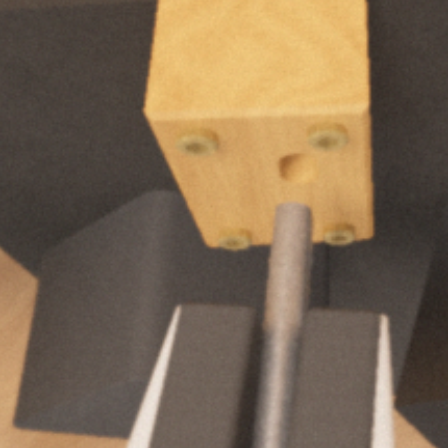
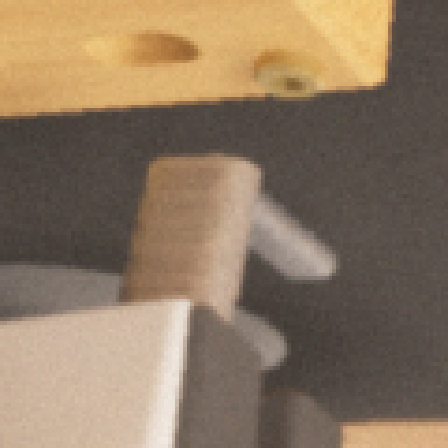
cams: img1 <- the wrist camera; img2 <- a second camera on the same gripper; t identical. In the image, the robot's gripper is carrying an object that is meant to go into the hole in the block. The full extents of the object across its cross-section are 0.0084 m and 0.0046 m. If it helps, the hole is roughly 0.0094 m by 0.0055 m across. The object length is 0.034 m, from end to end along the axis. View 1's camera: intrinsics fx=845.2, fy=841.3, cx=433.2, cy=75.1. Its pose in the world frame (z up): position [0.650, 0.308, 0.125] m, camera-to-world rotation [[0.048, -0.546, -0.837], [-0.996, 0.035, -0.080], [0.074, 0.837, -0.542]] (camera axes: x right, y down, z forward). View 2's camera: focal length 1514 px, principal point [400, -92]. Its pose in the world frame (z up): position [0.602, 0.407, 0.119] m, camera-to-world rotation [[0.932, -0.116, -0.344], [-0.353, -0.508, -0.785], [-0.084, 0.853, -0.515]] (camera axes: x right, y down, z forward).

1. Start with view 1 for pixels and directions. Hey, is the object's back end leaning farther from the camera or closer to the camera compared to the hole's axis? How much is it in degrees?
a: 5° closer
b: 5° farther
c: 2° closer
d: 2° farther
d
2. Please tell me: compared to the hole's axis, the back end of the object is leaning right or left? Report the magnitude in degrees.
Left, 4°
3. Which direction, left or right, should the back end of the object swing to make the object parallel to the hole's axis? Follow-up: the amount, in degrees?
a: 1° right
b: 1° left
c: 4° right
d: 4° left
c
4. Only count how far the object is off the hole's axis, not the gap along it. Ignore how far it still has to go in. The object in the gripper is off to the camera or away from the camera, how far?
To the camera, 7.1 mm.
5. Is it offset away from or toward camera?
Toward
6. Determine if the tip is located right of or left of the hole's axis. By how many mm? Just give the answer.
Left, 0.5 mm
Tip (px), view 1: [295, 215]
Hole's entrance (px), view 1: [299, 169]
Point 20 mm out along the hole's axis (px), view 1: [297, 309]
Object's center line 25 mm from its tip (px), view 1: [277, 424]
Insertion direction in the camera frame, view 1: [-0.07, -0.84, 0.54]
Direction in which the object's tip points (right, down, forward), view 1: [-0.01, -0.85, 0.52]
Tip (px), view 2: [205, 170]
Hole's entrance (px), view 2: [142, 50]
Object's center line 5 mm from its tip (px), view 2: [191, 236]
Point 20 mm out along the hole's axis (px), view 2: [93, 308]
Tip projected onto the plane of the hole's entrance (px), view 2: [226, 43]
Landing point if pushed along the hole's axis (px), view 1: [296, 145]
